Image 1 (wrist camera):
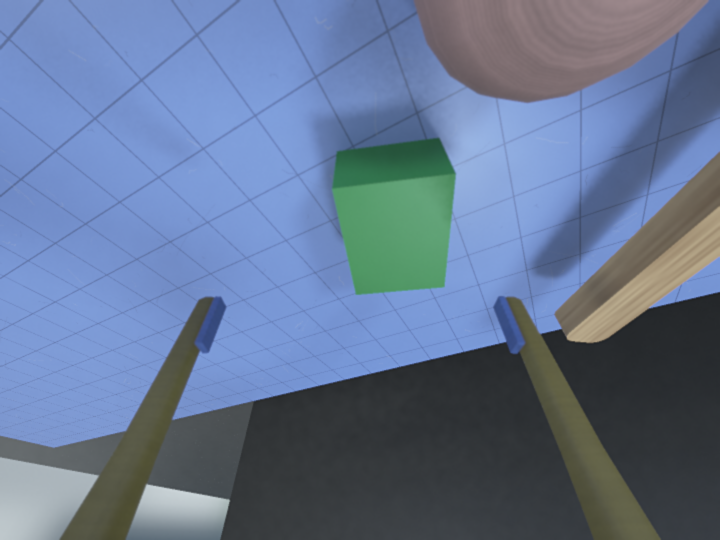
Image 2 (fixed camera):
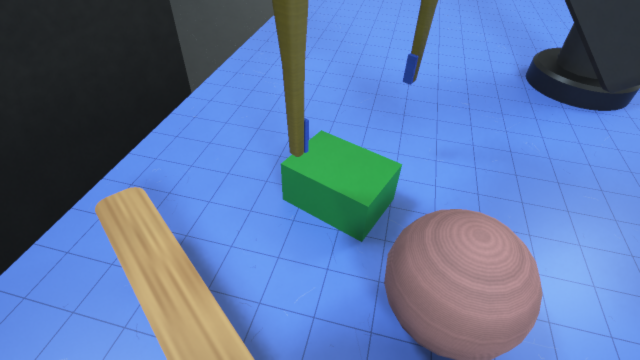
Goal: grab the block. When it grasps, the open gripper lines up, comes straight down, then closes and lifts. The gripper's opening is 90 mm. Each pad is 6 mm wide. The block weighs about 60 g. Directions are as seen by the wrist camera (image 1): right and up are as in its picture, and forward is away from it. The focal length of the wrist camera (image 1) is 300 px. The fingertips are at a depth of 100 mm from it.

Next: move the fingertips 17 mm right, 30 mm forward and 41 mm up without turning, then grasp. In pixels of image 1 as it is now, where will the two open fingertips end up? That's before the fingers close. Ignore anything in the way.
(295, 199) and (503, 199)

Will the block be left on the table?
No

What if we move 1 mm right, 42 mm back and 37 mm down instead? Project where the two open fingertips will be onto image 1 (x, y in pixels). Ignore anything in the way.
(131, 514) and (599, 513)

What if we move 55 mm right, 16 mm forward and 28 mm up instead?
(385, 223) and (619, 223)

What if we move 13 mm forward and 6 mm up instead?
(240, 281) and (479, 281)

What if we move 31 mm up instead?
(224, 207) and (495, 207)

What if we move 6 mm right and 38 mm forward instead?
(275, 292) and (470, 292)

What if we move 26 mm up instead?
(224, 222) and (495, 222)

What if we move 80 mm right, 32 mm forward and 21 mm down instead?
(439, 341) and (644, 341)

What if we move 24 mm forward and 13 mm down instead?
(250, 327) and (469, 327)
